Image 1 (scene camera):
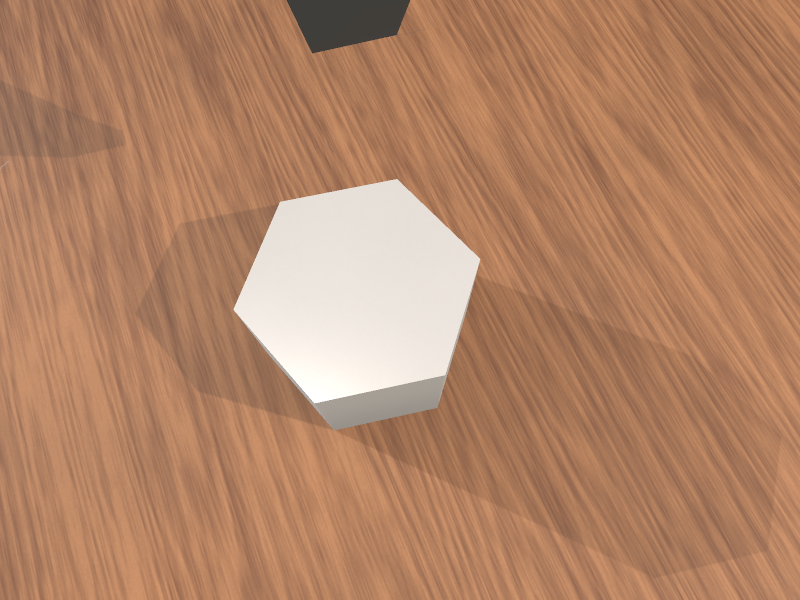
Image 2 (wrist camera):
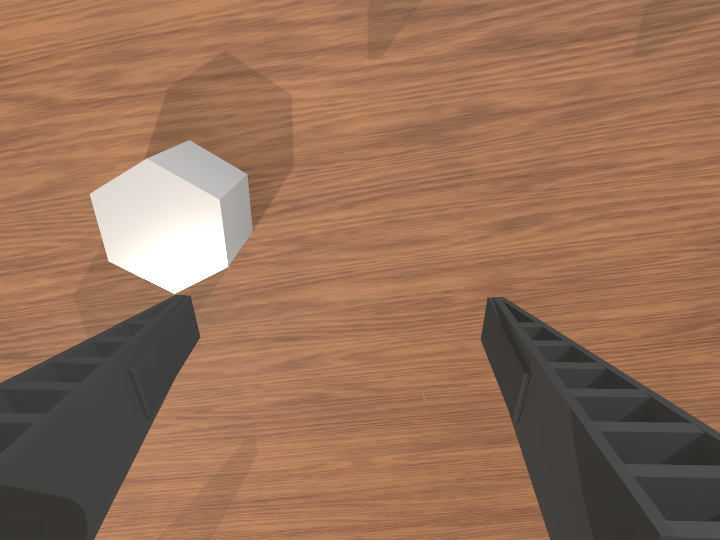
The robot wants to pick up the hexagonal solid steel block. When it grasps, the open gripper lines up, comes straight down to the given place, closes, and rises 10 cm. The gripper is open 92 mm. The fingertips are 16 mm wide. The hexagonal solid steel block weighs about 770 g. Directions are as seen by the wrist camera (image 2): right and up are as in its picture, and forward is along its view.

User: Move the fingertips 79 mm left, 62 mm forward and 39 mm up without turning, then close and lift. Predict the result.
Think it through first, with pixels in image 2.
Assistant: Open fingertips: (83, 219) and (275, 219)
Their height above the table: 19 mm
Way in: clear.
The fingers overlap it by 22 mm from their tips.
Width at the pads: 53 mm
Once gripped, the pads press on it head-on.
Weight: about 770 g
Center of mass: (182, 215), 2 mm horizontally from the middle of where it's gripped
The pads can hold that.
Answer: It's held firmly, and lifts cleanly.

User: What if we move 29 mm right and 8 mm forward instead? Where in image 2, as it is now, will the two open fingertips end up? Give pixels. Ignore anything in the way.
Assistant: (289, 313) and (561, 316)

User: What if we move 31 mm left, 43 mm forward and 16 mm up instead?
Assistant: (164, 268) and (379, 269)
